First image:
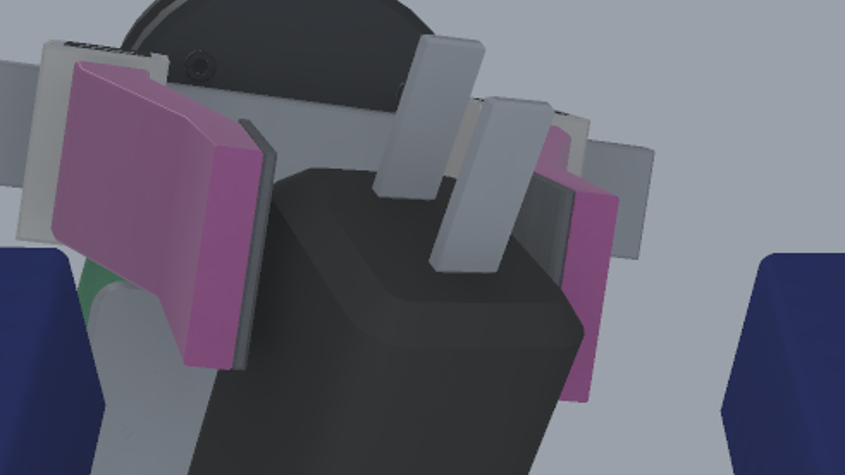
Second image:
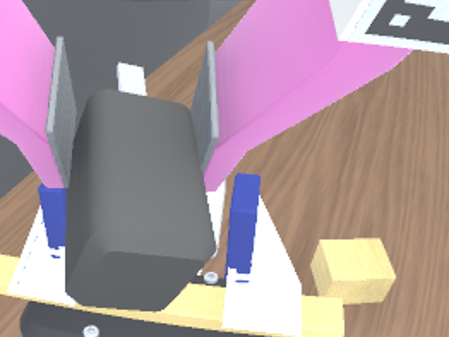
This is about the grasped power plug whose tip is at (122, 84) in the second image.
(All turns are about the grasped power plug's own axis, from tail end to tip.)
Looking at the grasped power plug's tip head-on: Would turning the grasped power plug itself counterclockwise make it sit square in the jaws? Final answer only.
no

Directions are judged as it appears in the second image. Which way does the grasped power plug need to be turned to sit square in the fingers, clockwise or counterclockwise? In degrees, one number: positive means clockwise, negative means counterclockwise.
-17

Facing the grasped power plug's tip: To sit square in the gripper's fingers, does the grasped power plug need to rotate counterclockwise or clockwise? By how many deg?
17 degrees clockwise
